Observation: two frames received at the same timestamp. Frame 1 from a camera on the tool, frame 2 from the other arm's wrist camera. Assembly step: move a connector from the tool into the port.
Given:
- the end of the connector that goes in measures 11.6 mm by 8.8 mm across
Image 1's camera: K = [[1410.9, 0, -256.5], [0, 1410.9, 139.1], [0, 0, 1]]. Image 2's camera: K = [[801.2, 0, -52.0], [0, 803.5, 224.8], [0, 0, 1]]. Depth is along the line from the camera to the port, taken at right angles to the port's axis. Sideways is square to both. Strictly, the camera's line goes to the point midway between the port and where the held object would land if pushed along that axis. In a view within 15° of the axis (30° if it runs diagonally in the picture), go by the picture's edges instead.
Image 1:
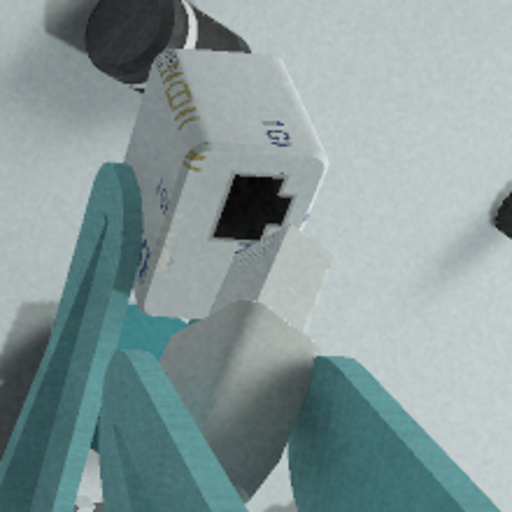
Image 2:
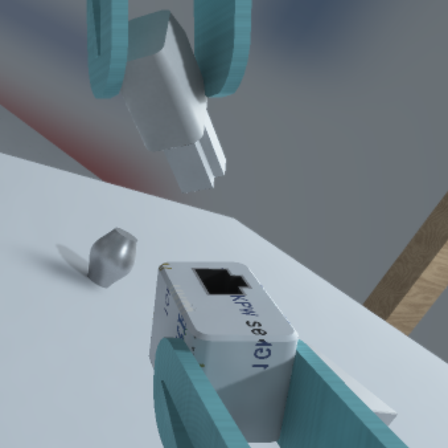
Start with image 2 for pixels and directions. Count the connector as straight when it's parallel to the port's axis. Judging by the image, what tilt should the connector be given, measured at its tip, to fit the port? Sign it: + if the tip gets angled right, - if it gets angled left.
-21°

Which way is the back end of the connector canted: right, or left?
It's canted left.

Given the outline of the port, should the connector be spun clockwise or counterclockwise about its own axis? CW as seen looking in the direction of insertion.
counterclockwise

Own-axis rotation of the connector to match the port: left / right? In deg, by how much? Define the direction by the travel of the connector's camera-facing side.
21 degrees right

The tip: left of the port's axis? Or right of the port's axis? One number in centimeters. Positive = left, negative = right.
0.66

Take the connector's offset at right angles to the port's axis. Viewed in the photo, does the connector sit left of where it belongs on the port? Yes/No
Yes

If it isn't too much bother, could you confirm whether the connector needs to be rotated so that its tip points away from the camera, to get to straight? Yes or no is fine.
No

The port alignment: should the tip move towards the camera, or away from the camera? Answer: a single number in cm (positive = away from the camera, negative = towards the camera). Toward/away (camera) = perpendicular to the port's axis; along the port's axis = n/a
-0.87

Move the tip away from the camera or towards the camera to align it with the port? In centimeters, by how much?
0.87 cm towards

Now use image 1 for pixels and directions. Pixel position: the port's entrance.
(247, 208)

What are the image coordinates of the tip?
(283, 253)

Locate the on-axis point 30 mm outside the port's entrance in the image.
(305, 361)

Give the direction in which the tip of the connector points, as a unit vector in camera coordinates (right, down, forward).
[0.51, -0.69, 0.51]

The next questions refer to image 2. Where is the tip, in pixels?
(200, 173)

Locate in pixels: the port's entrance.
(218, 281)

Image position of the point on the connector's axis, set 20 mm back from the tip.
(170, 102)

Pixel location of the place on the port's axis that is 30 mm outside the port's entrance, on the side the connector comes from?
(236, 147)

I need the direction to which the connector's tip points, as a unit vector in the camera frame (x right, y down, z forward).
[0.48, 0.68, 0.55]

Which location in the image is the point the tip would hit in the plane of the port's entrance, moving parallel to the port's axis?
(189, 261)

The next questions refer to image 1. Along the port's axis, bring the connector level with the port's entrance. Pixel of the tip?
(243, 150)
